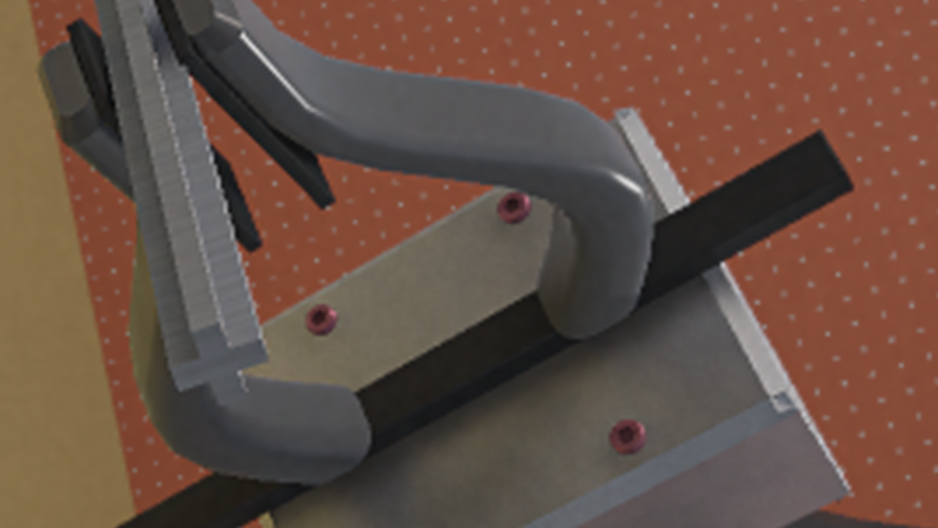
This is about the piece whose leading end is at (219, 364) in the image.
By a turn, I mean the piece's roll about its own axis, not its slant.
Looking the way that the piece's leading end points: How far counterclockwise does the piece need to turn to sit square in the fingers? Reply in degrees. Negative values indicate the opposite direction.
-16
